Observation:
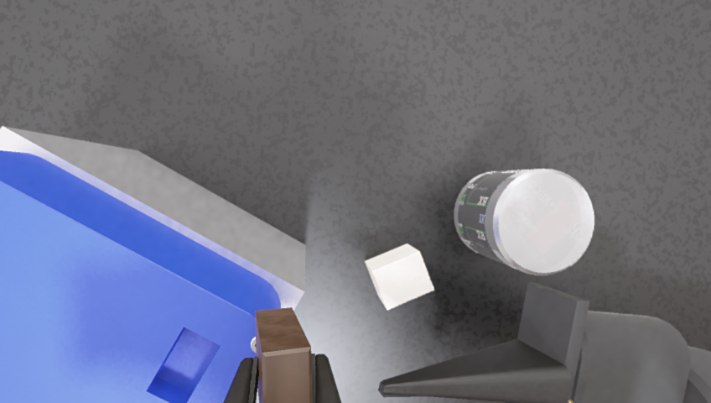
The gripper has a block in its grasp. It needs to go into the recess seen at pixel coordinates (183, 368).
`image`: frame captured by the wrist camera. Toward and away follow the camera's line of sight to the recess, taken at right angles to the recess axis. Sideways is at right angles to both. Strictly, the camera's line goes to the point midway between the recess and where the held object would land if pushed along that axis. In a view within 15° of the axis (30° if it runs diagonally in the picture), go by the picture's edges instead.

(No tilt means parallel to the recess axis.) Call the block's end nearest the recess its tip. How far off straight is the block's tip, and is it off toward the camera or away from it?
6°, away from the camera
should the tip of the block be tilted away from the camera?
no
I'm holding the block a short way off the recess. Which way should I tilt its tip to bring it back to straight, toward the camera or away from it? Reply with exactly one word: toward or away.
toward
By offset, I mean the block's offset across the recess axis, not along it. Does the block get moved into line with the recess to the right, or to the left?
left
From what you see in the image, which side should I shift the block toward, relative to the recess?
The left
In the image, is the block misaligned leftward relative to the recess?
No
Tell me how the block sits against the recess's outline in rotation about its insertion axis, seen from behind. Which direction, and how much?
Counterclockwise, 31 degrees
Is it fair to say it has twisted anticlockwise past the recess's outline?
Yes
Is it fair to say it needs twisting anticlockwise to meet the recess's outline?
No
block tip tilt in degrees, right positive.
-8
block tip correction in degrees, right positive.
8
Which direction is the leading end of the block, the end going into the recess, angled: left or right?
left
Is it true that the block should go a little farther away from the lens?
Yes
